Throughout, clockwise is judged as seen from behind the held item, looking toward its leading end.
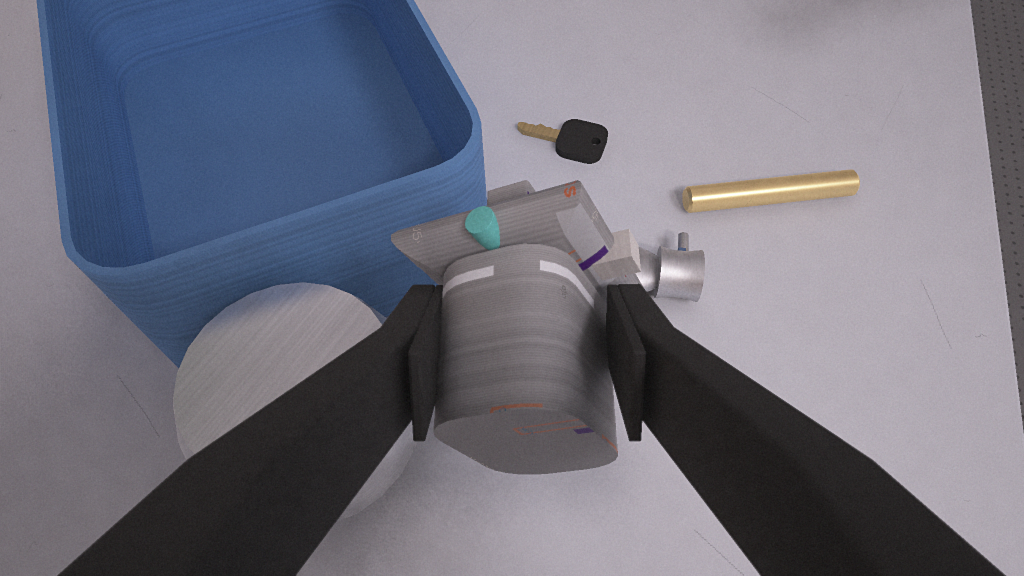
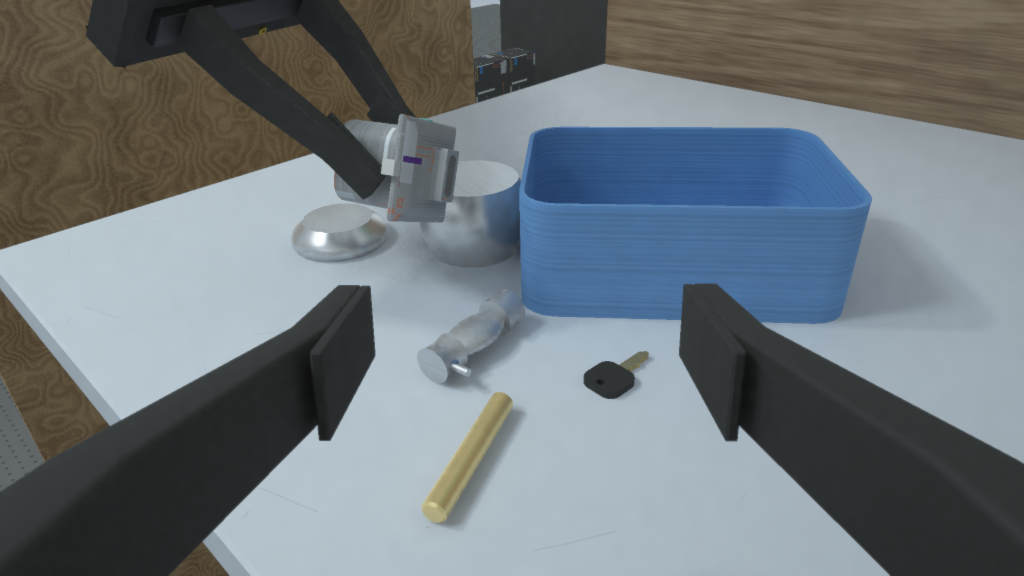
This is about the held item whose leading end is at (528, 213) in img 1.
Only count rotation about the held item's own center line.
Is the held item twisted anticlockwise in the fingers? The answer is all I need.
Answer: Yes
